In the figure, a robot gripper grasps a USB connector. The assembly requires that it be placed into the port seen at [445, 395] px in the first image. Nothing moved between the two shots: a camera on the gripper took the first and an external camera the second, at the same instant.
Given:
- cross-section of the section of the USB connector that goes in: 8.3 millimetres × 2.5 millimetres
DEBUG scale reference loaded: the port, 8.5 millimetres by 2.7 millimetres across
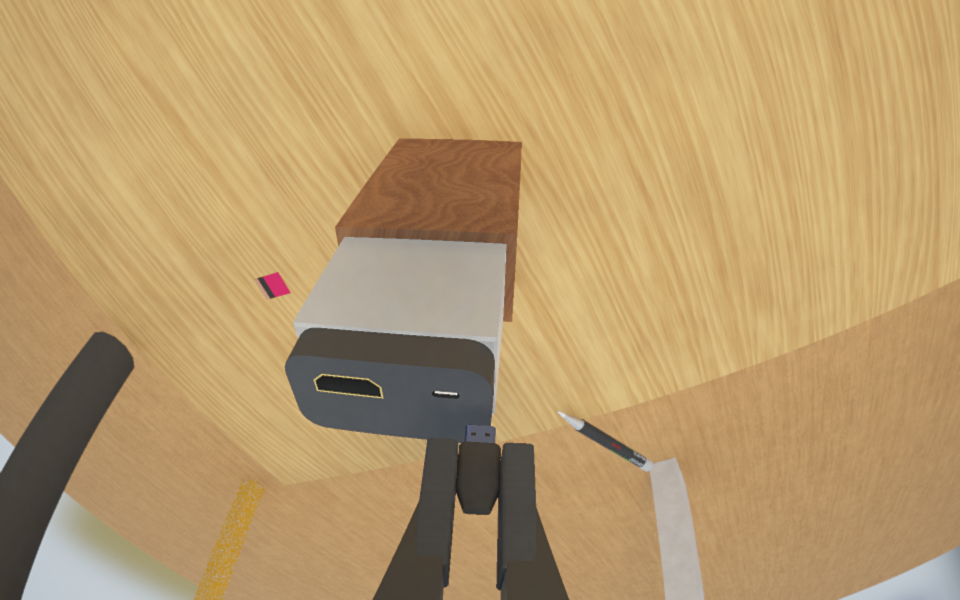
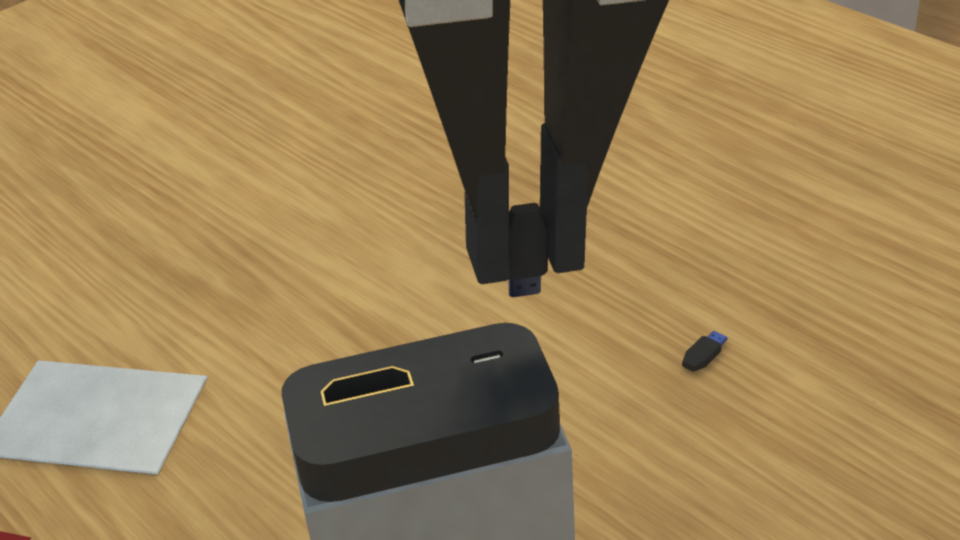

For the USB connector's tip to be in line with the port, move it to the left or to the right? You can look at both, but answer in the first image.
Left
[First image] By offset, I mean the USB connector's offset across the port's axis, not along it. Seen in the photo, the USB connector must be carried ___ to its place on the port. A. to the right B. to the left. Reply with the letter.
B
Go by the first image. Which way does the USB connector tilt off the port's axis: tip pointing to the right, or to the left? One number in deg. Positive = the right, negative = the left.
-3
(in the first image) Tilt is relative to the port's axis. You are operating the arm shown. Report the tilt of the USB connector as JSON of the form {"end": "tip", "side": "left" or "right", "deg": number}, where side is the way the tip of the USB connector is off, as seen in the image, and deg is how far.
{"end": "tip", "side": "left", "deg": 3}
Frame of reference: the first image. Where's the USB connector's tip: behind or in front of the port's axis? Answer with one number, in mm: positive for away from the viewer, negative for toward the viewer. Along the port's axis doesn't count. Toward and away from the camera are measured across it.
-5
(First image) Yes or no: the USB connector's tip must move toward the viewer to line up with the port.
No
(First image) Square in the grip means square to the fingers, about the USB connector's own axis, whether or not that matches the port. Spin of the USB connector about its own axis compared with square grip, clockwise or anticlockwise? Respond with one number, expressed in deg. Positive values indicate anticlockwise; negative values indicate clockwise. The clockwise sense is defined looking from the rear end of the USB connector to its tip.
0
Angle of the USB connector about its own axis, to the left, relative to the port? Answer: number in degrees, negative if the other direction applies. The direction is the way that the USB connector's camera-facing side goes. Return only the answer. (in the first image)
-2
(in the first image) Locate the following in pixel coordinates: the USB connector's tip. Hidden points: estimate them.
(480, 427)
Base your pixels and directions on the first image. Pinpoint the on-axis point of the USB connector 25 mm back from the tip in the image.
(476, 507)
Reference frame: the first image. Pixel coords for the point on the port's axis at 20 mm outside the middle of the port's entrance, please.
(435, 448)
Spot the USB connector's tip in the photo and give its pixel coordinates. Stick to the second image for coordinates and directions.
(524, 293)
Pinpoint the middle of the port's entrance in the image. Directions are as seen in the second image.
(486, 356)
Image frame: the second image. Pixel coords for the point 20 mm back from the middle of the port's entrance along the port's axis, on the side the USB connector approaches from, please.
(481, 296)
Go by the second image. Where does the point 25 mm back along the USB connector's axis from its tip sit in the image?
(525, 212)
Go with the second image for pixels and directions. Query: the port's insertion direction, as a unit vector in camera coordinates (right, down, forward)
[0.07, 0.78, 0.63]
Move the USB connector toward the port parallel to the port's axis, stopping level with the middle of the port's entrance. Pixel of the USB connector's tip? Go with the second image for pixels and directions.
(527, 336)
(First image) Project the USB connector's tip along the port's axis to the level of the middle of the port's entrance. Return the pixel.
(485, 389)
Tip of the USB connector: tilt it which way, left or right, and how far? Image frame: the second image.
3° to the right
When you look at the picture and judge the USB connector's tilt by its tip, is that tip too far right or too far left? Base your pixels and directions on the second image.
The tip is too far left.
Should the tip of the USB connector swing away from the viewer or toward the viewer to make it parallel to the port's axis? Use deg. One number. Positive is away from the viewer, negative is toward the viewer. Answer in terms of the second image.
+1
